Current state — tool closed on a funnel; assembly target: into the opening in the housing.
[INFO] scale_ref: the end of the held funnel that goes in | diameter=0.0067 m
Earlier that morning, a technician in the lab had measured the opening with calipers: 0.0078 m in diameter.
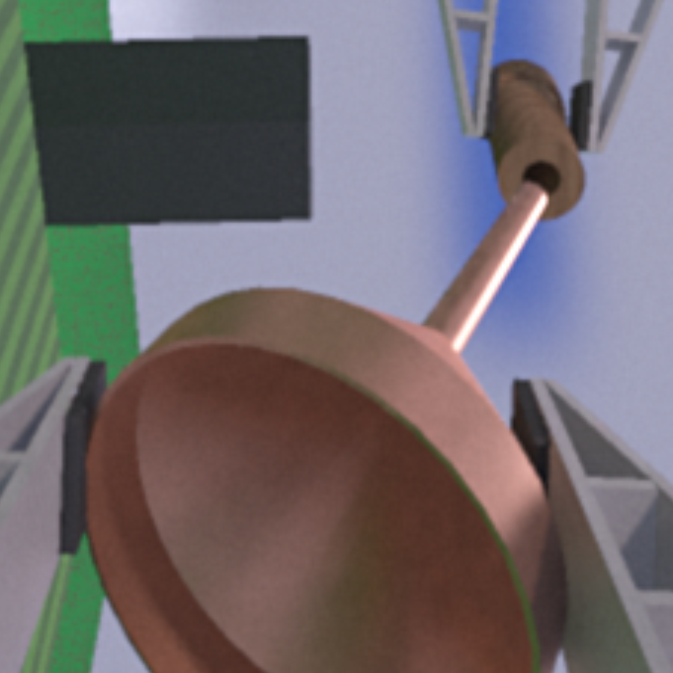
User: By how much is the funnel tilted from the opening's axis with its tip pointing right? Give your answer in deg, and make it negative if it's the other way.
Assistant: 23

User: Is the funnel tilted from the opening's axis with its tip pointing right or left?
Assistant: Right

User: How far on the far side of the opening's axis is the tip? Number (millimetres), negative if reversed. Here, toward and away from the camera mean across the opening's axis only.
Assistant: -6.4
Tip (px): (531, 196)
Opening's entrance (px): (541, 179)
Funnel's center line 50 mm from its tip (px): (429, 356)
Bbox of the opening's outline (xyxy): [521, 160, 561, 198]
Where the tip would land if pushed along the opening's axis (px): (519, 152)
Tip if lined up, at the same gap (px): (555, 226)
